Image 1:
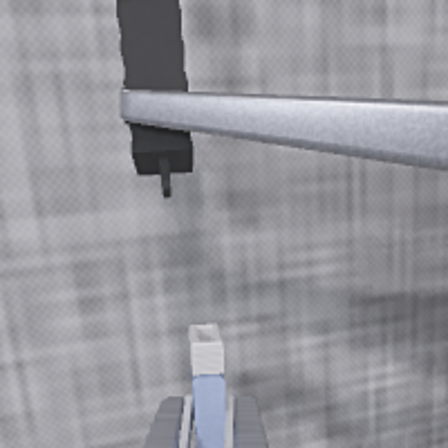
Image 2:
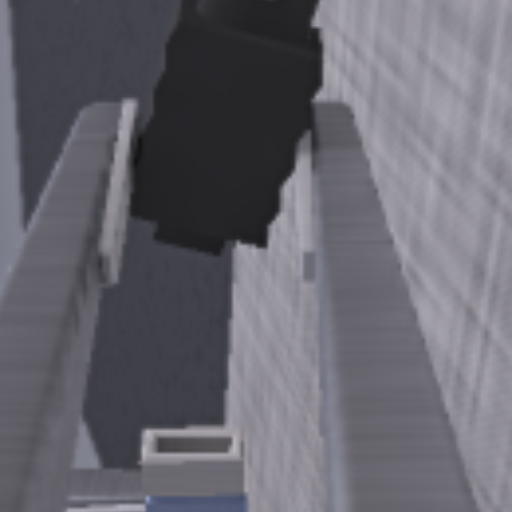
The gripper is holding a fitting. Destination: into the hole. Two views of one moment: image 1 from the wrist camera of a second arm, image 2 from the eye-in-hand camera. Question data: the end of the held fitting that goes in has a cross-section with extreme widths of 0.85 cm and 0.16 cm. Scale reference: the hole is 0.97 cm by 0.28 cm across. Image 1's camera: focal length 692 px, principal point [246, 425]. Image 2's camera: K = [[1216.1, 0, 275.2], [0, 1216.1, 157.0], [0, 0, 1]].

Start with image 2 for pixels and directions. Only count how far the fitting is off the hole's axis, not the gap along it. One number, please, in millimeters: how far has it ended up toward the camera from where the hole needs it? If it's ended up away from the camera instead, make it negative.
-5.7 mm
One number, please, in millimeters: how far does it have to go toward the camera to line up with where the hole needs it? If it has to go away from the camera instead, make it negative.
+5.7 mm
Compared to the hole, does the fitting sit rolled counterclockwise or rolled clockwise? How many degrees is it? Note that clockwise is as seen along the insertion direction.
0.0°
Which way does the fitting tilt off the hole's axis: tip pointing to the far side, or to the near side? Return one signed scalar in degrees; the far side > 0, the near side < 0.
-0.6
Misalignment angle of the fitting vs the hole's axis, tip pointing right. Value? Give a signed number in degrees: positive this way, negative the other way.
-16.9
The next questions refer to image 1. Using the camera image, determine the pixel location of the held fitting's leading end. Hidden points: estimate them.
[167, 193]
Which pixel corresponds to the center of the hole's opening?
[205, 333]
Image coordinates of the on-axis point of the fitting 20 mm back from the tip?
[155, 76]
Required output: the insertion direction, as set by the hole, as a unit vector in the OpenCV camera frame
[0.02, 0.91, 0.42]
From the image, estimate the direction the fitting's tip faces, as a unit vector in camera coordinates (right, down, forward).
[0.09, 0.99, 0.14]
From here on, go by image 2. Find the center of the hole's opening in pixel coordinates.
[193, 442]
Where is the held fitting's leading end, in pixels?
[186, 245]
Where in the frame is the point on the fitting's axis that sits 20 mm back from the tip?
[229, 101]
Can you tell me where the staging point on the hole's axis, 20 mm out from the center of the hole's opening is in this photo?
[185, 317]
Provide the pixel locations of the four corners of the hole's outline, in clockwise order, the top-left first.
[156, 435], [231, 434], [231, 449], [154, 450]
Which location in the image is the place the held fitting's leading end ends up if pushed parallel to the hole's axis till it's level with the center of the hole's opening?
[196, 412]
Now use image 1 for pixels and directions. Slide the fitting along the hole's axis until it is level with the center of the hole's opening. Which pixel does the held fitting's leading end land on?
[176, 334]
